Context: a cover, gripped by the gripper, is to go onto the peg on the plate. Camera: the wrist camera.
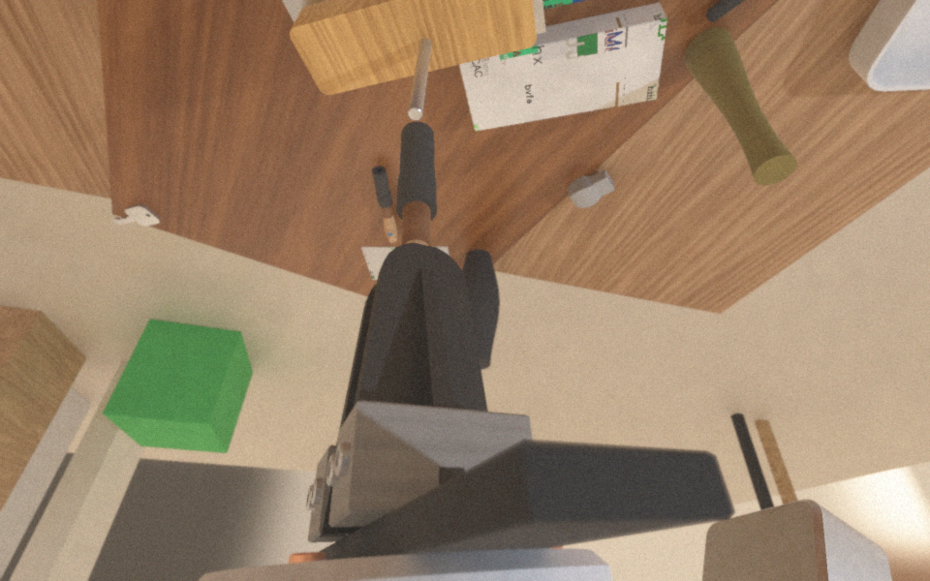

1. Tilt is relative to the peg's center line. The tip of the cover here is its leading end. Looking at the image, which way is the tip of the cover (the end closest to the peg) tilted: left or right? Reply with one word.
left
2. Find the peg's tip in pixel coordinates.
[414, 114]
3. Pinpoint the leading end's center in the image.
[417, 135]
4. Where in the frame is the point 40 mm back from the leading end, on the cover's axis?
[416, 221]
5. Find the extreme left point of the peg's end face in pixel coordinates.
[407, 113]
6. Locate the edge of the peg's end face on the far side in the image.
[414, 120]
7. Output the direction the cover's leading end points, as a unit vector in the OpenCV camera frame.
[-0.06, -0.84, 0.55]
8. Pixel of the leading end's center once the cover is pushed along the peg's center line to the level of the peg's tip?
[420, 112]
